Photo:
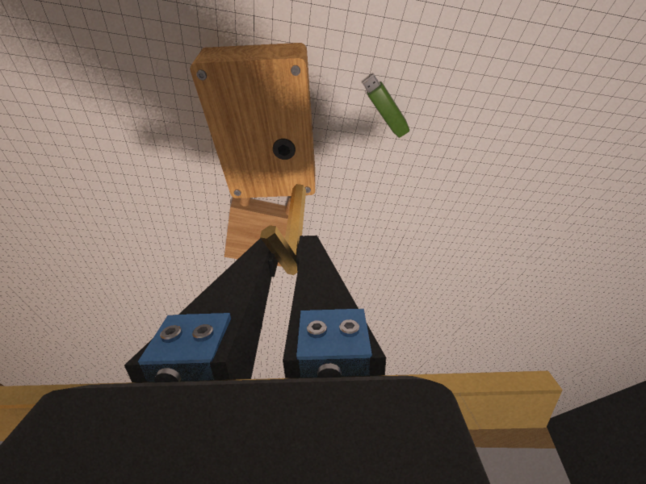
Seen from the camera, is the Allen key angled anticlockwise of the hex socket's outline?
Yes
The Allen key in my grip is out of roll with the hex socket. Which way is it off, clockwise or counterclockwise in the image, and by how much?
Counterclockwise, by 20°.
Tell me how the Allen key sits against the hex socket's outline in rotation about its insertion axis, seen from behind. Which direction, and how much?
Counterclockwise, 20 degrees
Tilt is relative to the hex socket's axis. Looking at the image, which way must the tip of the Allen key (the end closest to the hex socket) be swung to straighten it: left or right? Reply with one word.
left
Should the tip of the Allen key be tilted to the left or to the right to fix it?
The tip should be tilted to the left.
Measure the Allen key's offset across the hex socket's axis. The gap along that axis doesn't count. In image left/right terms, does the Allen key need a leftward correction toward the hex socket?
Yes
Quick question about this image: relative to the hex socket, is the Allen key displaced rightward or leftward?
It's displaced rightward.
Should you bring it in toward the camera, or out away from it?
In toward the camera
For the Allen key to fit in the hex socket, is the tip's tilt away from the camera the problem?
Yes
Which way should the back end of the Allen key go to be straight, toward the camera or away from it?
Away from the camera, by 4°.
